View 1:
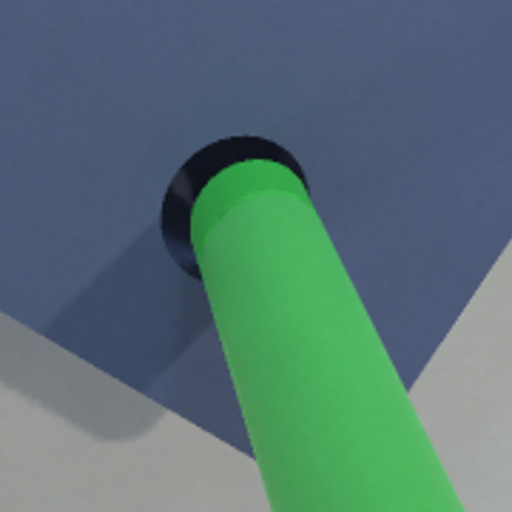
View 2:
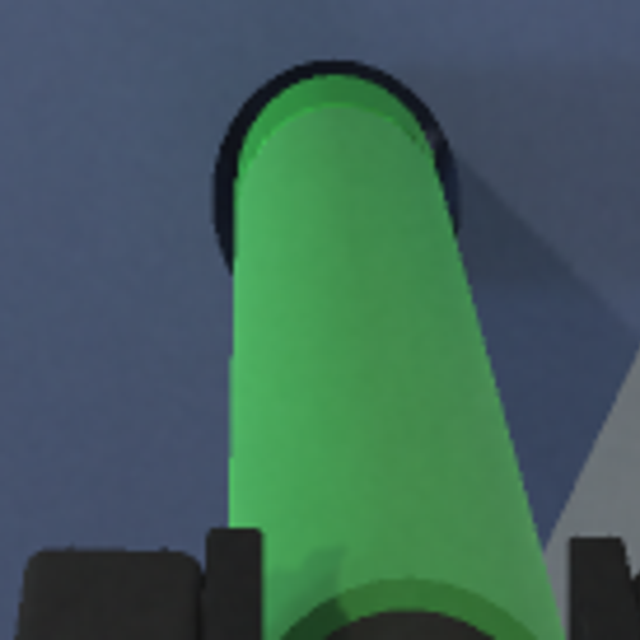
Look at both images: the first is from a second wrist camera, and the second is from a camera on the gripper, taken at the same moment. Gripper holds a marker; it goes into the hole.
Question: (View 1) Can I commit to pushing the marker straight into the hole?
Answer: Yes. It's lined up and straight, so guide it straight in.
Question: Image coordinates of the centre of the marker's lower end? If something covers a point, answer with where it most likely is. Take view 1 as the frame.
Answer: (248, 215)
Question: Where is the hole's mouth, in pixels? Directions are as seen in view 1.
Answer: (236, 210)
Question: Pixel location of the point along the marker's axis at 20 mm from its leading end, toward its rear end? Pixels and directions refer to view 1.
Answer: (289, 319)
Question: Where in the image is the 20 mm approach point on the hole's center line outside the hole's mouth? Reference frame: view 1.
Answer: (274, 311)
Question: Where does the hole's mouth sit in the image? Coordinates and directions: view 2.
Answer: (336, 198)
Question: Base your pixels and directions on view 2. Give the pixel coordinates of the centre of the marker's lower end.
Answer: (336, 183)
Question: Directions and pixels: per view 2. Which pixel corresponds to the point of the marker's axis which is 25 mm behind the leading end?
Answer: (353, 320)
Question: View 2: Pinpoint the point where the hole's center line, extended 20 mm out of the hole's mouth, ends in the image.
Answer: (346, 307)
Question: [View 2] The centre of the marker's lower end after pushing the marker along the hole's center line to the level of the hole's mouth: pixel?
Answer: (335, 178)
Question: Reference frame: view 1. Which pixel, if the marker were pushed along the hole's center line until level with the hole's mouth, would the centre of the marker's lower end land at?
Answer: (247, 210)
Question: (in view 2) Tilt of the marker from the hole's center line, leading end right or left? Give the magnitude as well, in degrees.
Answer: 0 deg
